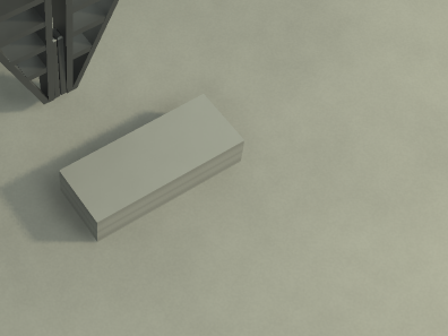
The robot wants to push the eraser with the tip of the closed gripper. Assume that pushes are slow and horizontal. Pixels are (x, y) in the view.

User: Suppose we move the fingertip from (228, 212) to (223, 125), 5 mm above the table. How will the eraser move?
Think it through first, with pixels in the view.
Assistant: In the view, it goes mostly up.
The center of mass is at (152, 165).
The push's line passes right of the center of mass.
Pushing up, right of the center of mass, turns it counterclockwise.
Answer: It slides, and turns counterclockwise by about 25° (seen from above).
